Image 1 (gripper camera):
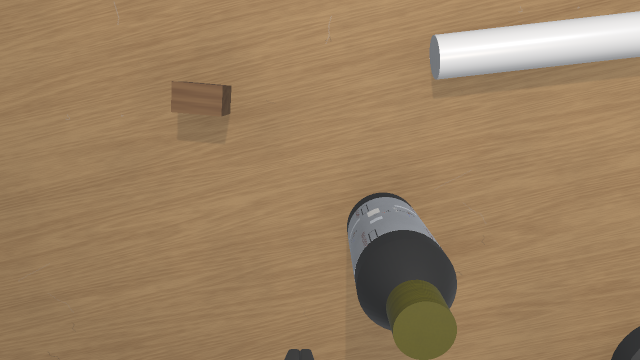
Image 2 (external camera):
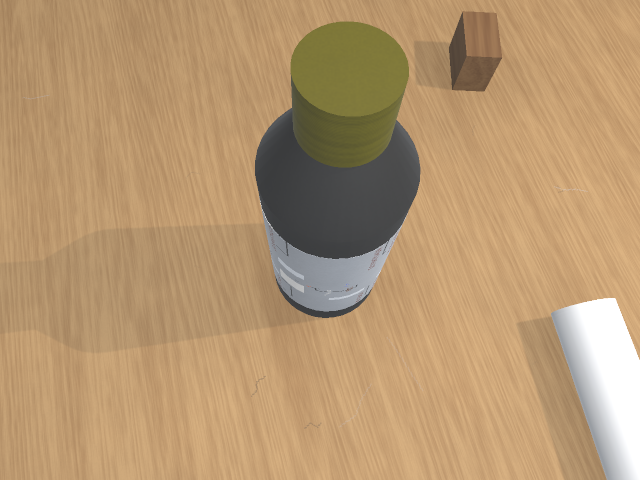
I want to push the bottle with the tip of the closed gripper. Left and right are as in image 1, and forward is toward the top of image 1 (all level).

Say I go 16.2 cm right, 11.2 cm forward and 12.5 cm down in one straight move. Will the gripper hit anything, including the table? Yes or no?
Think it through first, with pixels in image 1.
Path of the gripper's tip: [300, 357] to [573, 74]
Height above the table: 17.0 cm to 4.5 cm
Nothing is in the way.
Answer: No
